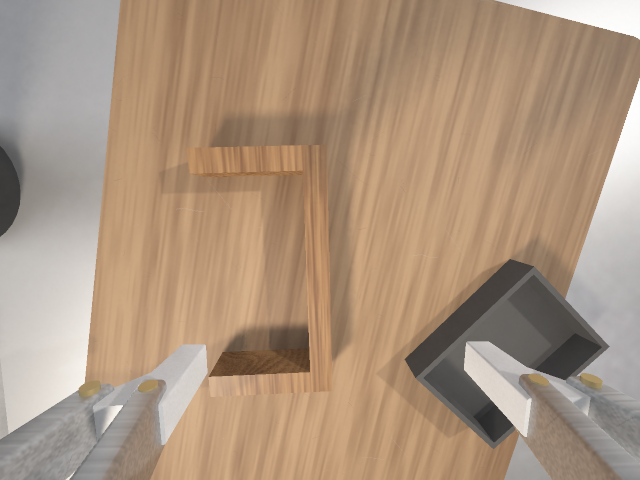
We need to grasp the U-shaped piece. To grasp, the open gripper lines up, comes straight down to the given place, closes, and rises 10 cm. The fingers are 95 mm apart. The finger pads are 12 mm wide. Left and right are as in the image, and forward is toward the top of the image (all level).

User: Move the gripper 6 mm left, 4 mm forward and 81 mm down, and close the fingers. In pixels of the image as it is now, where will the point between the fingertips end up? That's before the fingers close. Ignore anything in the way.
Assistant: (316, 281)

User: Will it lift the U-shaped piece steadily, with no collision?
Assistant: No.

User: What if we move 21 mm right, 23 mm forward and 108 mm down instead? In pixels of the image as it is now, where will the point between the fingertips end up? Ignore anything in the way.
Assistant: (352, 246)

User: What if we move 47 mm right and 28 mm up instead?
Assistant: (516, 410)

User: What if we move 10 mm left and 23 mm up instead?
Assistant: (310, 404)

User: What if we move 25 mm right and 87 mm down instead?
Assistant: (362, 284)

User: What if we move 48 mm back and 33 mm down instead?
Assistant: (330, 409)

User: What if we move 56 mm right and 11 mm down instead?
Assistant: (470, 340)

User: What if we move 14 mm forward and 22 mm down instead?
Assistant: (333, 300)
